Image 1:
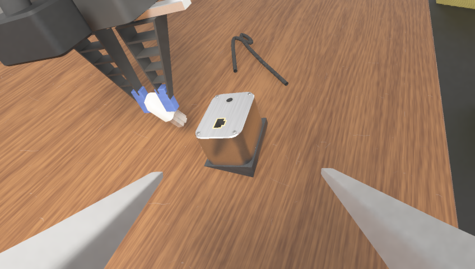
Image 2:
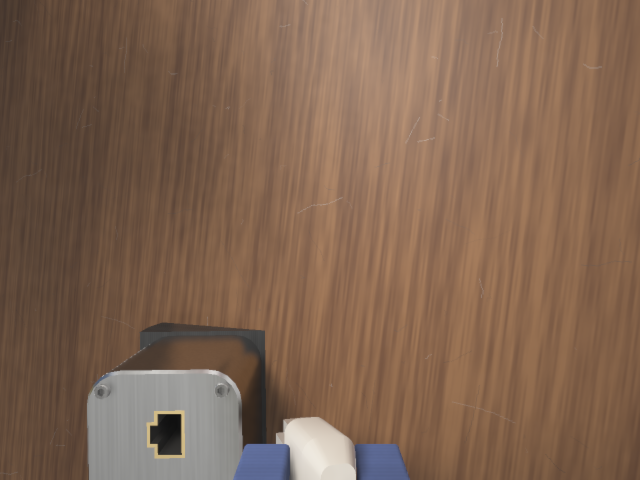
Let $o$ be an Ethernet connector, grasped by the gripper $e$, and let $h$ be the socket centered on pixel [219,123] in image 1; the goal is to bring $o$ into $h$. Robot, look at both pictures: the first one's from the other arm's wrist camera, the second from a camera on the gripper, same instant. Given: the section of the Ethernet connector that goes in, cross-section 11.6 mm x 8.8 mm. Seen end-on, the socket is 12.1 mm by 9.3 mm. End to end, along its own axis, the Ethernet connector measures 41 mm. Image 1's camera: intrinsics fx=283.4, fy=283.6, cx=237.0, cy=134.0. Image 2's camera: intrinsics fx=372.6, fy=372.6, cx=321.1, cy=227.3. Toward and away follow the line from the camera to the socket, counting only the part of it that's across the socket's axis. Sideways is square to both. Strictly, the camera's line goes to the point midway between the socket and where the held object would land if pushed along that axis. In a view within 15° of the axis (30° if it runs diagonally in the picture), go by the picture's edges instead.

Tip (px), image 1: [182, 121]
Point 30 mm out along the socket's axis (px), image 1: [207, 96]
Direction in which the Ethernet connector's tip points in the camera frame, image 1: [0.58, 0.46, 0.67]
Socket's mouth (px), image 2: [169, 434]
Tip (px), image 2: [294, 440]
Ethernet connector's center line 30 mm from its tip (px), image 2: [322, 475]
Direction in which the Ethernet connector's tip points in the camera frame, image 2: [-0.26, 0.28, 0.92]
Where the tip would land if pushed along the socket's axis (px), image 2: [295, 433]
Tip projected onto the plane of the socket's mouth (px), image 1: [184, 124]

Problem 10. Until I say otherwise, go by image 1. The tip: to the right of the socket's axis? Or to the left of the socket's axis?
Left

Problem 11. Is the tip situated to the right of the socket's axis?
No

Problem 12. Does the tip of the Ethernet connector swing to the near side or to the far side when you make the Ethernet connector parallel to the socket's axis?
Near side

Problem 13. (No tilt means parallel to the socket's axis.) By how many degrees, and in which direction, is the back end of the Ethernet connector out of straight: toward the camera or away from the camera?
3.5°, toward the camera

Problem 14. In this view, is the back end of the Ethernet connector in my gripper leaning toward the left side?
Yes

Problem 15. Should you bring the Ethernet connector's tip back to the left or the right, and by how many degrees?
The left, 22.3°

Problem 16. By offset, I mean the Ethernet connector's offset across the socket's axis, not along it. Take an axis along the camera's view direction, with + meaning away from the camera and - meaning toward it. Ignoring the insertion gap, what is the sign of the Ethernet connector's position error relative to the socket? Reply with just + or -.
+

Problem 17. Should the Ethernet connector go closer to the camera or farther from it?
Closer

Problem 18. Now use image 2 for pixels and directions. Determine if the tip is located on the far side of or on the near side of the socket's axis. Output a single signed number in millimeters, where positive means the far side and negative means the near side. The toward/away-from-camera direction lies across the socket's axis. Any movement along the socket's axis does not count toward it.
-14.9

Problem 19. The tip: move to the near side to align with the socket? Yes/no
No
